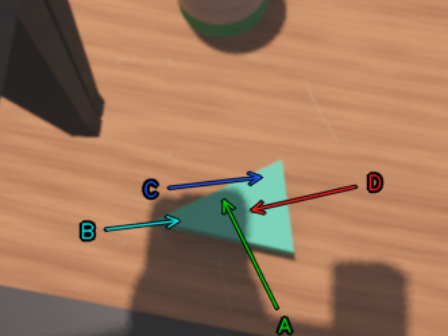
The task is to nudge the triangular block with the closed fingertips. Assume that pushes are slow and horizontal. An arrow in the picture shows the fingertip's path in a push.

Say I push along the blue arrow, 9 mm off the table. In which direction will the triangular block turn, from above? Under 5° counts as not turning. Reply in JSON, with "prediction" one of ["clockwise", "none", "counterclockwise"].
{"prediction": "clockwise"}
